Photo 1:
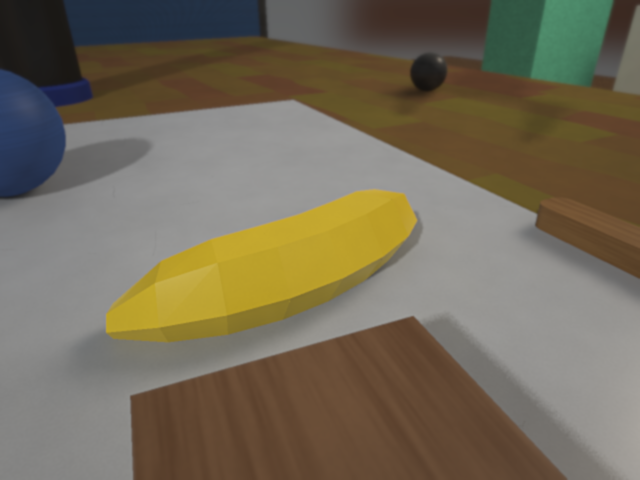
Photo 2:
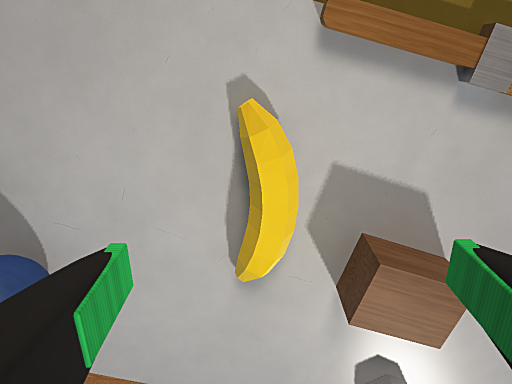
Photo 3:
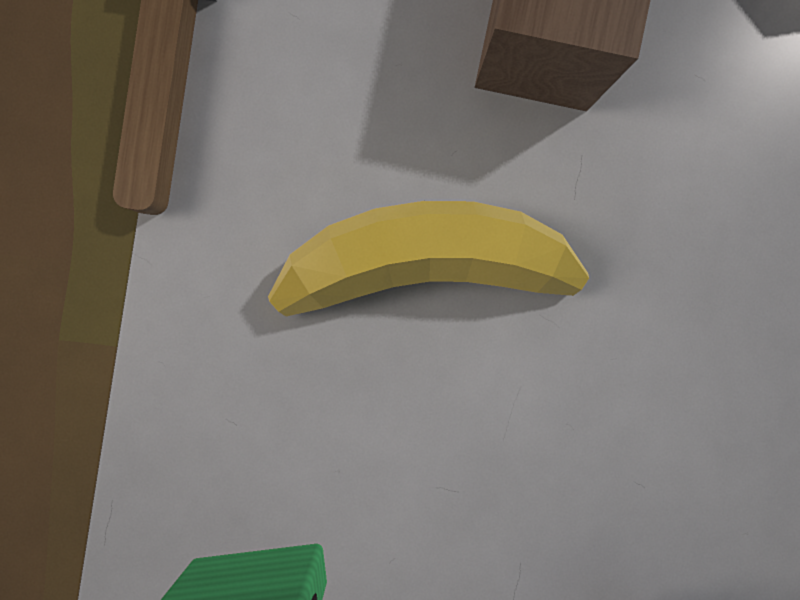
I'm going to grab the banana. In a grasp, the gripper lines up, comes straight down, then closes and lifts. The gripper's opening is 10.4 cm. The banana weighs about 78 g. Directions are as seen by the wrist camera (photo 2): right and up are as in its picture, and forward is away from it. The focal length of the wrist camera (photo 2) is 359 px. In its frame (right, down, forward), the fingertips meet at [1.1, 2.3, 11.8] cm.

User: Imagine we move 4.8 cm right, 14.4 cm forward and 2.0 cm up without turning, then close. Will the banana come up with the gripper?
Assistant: No
